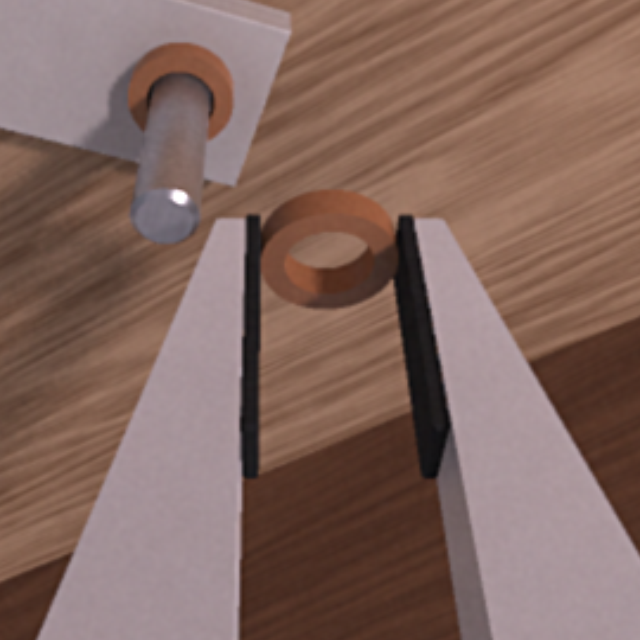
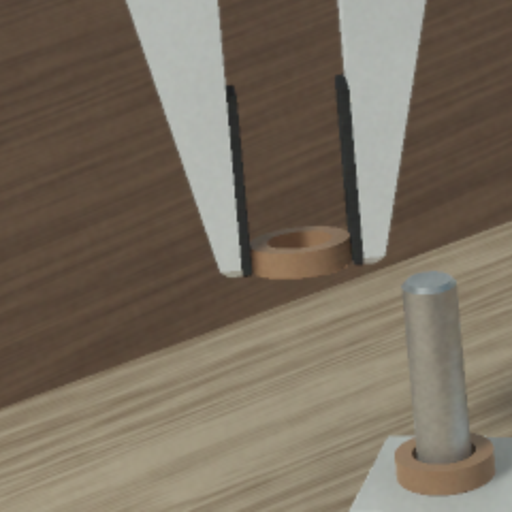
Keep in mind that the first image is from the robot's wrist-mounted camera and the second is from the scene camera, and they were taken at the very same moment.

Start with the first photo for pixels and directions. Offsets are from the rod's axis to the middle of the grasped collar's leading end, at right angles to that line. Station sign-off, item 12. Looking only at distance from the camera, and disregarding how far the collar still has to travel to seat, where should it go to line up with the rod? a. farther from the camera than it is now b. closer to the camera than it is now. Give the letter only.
a
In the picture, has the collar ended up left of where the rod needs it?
No
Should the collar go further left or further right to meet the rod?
left
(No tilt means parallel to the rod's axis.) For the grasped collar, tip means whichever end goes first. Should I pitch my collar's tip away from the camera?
Yes.
